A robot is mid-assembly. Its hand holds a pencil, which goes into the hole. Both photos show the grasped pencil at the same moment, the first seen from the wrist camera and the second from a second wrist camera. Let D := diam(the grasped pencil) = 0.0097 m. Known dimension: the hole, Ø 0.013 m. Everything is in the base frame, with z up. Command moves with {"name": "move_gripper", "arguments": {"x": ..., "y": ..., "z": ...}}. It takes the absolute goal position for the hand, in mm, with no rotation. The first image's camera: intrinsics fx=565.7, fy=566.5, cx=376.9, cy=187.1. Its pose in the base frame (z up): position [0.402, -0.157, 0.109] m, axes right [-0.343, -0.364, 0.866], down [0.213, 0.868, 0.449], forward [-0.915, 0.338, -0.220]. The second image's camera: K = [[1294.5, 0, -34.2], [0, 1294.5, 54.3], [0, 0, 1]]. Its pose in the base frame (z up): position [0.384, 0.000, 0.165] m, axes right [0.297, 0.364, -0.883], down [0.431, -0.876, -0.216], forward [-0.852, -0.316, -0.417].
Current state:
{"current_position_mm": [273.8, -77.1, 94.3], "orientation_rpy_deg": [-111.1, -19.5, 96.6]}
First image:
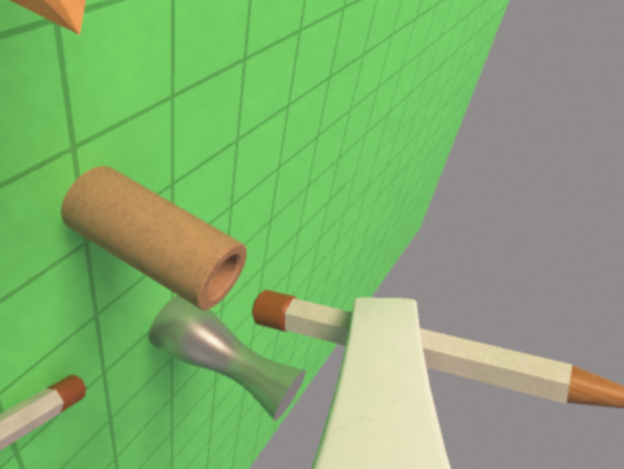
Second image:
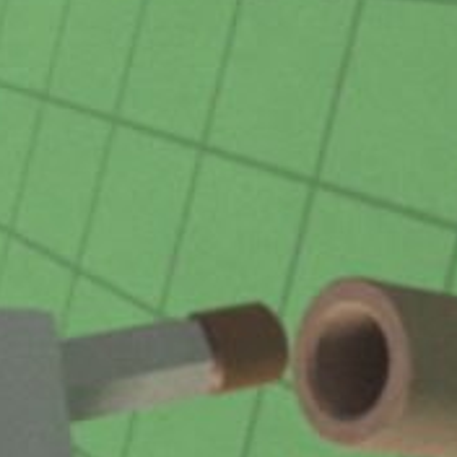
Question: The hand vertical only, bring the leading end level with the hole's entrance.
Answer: {"name": "move_gripper", "arguments": {"x": 273.8, "y": -77.1, "z": 81.2}}
